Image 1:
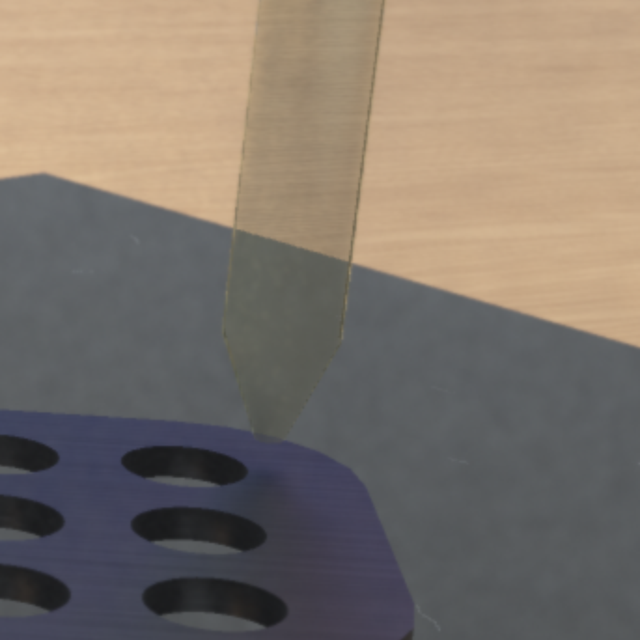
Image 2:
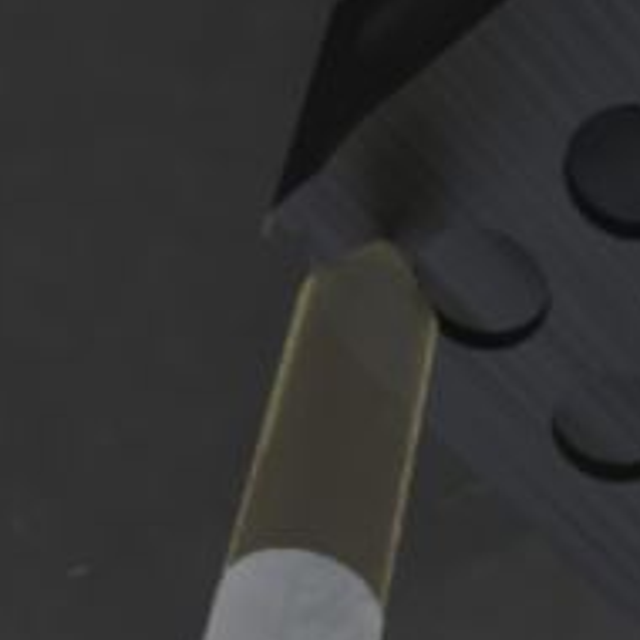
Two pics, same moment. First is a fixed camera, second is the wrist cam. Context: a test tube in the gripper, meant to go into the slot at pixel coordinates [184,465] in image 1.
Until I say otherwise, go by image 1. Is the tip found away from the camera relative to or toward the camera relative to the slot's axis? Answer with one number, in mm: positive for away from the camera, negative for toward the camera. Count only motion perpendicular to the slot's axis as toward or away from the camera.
5

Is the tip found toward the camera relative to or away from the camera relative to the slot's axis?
away

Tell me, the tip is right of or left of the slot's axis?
right

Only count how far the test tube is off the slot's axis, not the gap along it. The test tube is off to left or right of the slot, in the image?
Right

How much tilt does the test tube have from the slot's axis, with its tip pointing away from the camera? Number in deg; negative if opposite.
0

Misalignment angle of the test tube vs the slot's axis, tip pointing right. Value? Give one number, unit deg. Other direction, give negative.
0
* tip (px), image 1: (269, 438)
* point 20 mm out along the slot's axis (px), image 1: (204, 281)
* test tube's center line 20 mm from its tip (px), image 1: (291, 255)
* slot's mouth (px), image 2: (481, 290)
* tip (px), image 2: (382, 255)
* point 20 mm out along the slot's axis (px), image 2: (461, 407)
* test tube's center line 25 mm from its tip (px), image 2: (347, 406)
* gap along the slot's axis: 2 mm
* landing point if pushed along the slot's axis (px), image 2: (385, 243)
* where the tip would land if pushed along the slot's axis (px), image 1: (266, 459)
